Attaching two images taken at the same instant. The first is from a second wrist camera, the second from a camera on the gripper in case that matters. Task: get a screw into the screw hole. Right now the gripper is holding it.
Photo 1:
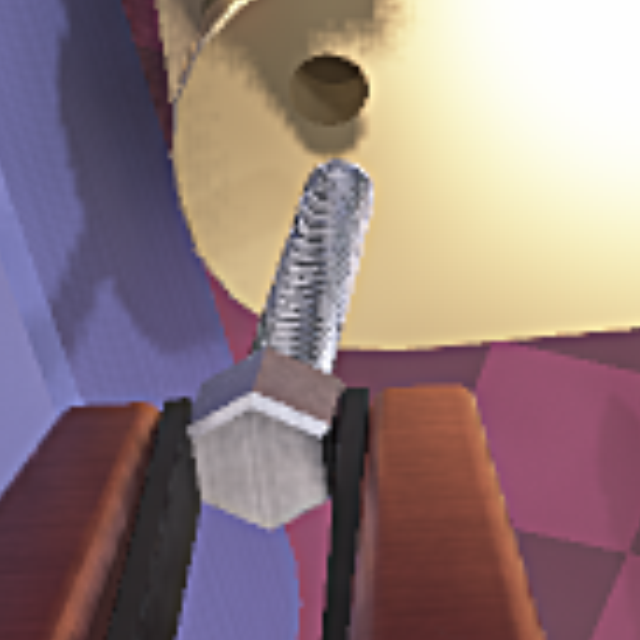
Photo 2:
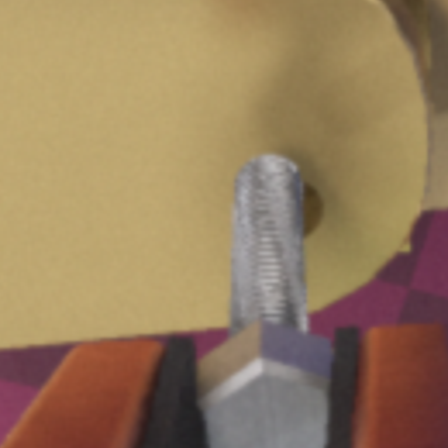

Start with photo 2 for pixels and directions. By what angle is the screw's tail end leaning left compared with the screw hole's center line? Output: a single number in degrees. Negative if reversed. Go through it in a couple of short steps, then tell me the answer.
Tip at (267, 182)
30 mm back along its center line: (269, 407)
If it were straight, that would be at (224, 409)
The difference has a component of 44.1 px right
At about 14.44 px/mm, that's 44.1 / 14.44 = 3.1 mm
Its tail end leans asin(3.1 / 30) = 6° that way, so its tip points left
Answer: -6
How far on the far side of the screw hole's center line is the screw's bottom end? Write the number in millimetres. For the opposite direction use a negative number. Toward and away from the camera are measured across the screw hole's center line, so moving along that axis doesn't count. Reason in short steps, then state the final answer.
Photo 2: tip at (267, 182), screw hole at (287, 210)
Photo 1: tip at (340, 189), screw hole at (328, 90)
Let g be the gap along the axis, d the offset away from photo 2's camera, and s the offset to the right in photo 2
s ≈ -2.2 mm
In photo 2 it looks -2.1 mm out along the axis: 0.52 g + 0.85 d + 0.01 s = -2.1
In photo 1 it looks 7.9 mm out along the axis: 0.49 g - 0.87 d - 0.04 s = 7.9
Solving: g = 5.6 mm, d = -5.8 mm
Answer: -5.8
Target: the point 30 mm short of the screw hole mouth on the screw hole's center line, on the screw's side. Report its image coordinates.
(252, 430)
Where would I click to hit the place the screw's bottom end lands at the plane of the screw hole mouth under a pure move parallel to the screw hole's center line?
(273, 151)
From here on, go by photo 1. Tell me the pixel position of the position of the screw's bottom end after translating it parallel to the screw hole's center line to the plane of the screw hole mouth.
(344, 153)
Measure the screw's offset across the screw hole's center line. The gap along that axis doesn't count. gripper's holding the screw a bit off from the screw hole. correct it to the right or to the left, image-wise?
to the left
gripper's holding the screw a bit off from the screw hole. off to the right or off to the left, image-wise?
to the right
